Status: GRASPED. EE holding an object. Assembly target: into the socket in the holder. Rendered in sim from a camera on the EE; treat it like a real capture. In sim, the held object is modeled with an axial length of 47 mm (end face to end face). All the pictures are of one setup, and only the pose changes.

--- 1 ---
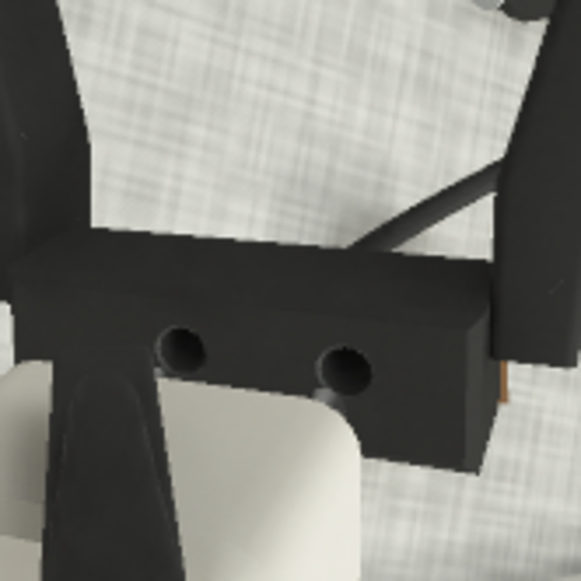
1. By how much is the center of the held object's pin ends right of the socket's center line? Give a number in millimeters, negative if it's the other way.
0
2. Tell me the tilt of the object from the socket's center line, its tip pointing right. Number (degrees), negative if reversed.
0
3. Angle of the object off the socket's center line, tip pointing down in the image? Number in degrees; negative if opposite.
0
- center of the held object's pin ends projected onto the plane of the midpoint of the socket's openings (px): (261, 362)

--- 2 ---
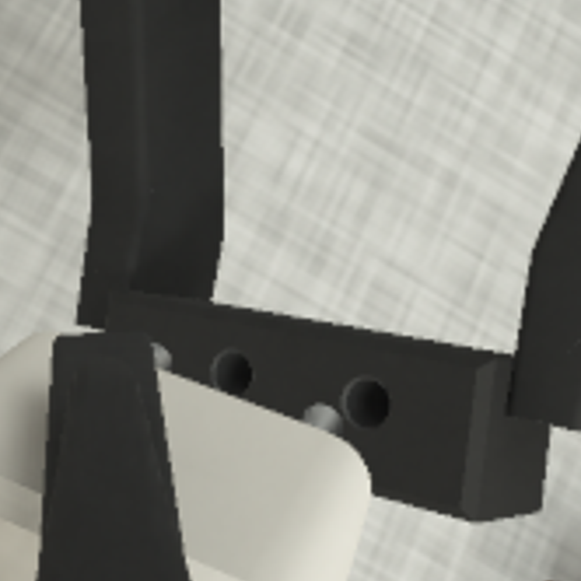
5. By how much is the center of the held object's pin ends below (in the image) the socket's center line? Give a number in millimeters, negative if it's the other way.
0
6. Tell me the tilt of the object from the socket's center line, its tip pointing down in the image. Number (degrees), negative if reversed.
-22
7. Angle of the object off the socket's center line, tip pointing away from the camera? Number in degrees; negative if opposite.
+14
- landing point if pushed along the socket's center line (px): (339, 391)

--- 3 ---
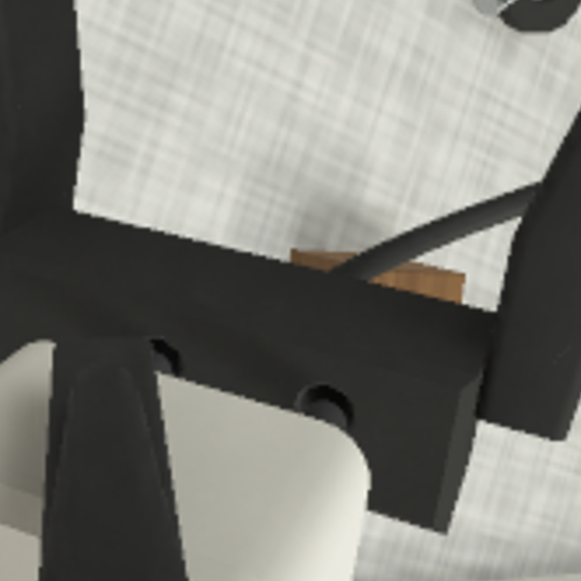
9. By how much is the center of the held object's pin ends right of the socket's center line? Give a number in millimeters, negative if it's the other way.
0
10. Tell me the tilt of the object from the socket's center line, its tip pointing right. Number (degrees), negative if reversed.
0
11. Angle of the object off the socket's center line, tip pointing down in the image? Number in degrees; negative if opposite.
0
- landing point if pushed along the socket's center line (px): (242, 387)

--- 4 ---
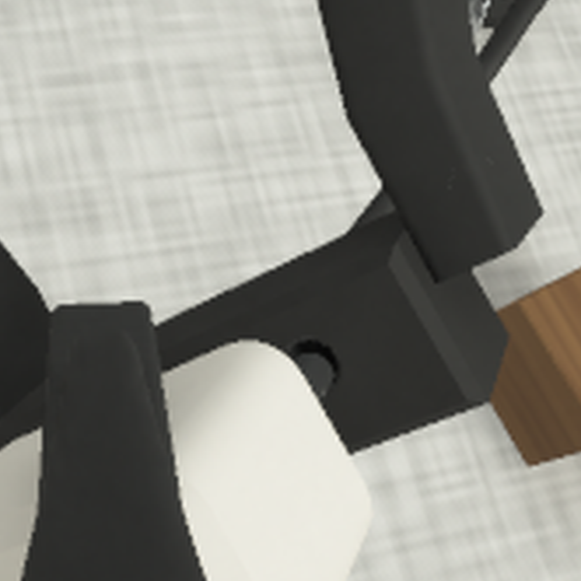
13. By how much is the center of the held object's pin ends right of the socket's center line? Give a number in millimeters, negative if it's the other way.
0
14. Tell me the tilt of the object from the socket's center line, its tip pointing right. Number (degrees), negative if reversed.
0
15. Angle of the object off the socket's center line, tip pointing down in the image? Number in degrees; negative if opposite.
0
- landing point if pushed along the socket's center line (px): (238, 401)

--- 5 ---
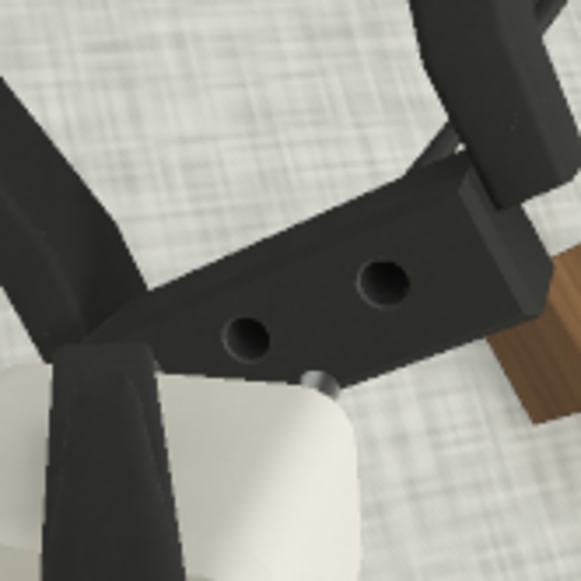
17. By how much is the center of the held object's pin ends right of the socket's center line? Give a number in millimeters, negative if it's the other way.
-3
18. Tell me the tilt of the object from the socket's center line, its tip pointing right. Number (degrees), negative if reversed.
-1
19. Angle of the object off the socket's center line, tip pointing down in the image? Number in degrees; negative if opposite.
-2
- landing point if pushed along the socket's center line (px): (285, 311)

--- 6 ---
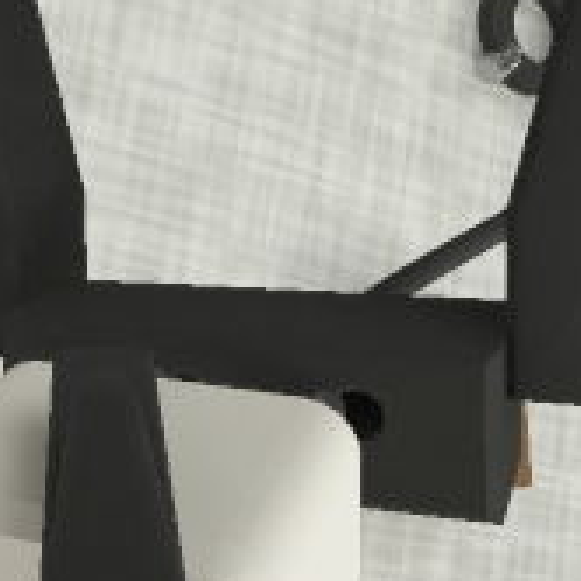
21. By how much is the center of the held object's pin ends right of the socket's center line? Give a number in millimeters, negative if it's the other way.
-3
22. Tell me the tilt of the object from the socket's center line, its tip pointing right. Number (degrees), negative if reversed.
0
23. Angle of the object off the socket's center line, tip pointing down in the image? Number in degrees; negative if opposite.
-4
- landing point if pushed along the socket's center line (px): (240, 389)

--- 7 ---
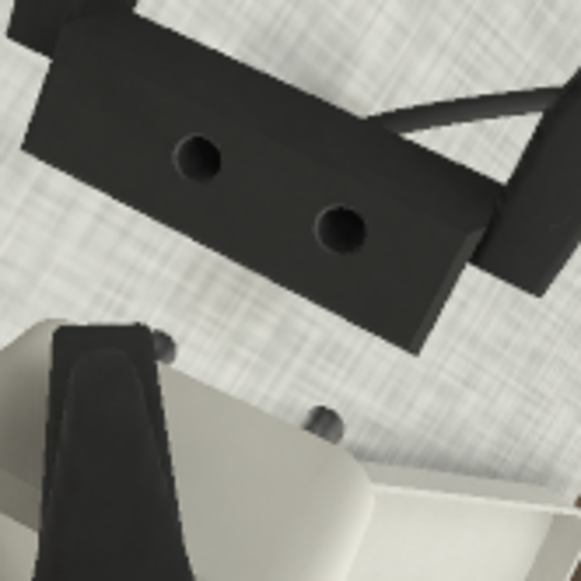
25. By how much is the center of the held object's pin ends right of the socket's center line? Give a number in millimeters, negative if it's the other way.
+4
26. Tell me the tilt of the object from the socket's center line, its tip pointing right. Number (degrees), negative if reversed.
+1
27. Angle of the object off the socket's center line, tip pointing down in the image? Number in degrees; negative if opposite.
-1
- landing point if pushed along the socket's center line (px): (292, 317)
